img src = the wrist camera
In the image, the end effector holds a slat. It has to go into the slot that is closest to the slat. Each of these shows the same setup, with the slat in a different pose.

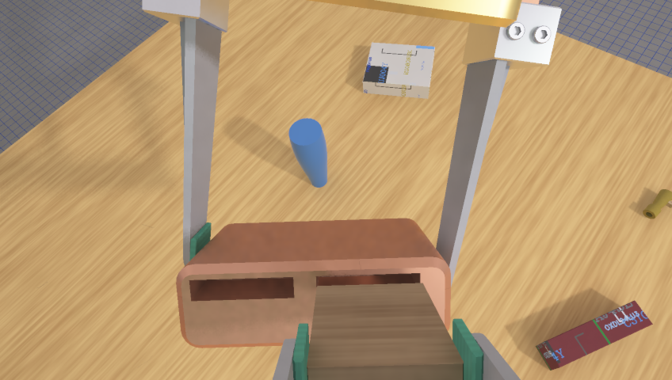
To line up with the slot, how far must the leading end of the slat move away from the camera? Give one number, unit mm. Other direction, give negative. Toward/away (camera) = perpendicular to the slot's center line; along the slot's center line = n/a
0.1
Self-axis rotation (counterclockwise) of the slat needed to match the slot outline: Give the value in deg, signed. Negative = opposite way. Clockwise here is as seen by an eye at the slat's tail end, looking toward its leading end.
0
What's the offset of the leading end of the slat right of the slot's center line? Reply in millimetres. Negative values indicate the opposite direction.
0.0
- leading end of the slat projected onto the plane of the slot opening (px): (368, 285)

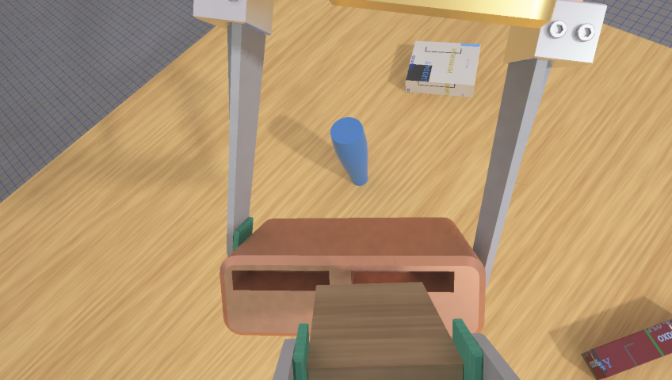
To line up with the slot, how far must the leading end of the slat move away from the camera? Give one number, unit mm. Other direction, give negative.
0.9
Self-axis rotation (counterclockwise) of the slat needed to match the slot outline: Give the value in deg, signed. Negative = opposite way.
0
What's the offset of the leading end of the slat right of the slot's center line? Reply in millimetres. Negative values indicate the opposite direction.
-10.1
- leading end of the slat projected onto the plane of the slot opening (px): (369, 279)

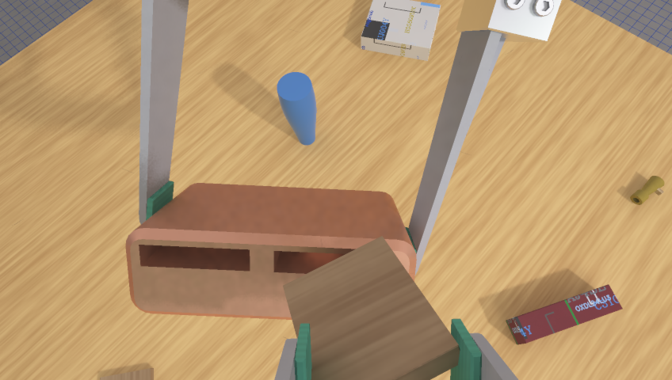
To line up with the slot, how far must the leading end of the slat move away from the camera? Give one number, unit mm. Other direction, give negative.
1.0
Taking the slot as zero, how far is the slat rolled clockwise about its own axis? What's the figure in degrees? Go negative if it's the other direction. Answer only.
-26
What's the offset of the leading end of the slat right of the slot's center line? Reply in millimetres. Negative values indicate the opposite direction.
2.3
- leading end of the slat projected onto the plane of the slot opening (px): (336, 261)

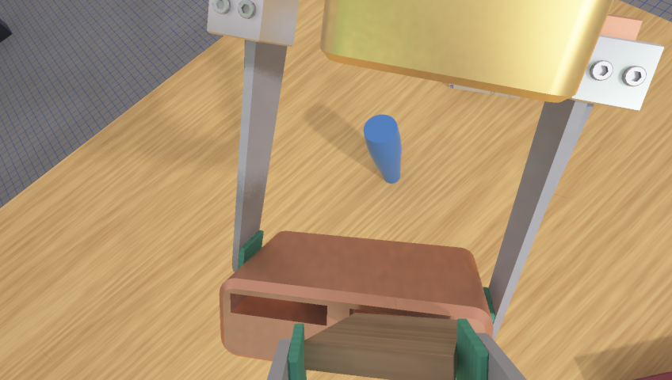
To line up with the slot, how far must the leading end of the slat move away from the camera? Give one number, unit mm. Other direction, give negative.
1.6
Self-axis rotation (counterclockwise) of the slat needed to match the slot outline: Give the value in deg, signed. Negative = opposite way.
-6
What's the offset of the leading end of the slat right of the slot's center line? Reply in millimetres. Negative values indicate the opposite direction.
1.3
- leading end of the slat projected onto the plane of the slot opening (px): (407, 321)

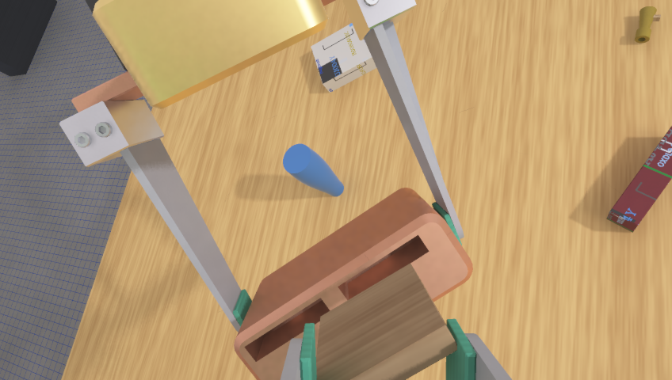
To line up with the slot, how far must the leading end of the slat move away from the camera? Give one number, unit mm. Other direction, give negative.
-0.8
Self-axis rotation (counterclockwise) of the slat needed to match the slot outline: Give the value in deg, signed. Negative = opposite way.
2
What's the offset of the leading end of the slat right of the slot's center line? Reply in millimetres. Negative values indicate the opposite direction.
-6.1
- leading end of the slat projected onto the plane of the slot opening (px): (366, 275)

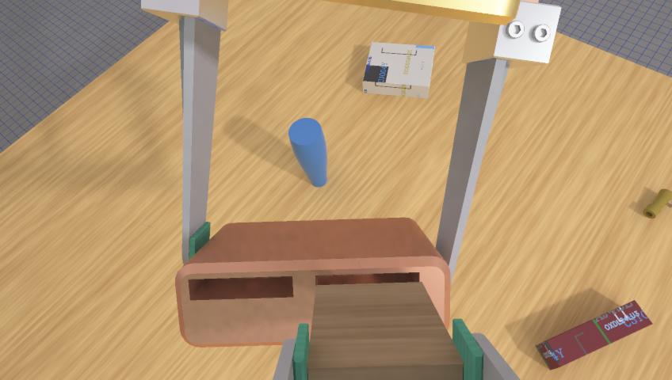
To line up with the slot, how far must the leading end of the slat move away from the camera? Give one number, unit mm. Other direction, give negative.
0.0
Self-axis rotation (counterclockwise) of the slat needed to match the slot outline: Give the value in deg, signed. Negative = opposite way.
0
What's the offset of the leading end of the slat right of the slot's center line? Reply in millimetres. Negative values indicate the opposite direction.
0.0
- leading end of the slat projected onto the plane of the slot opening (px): (367, 284)
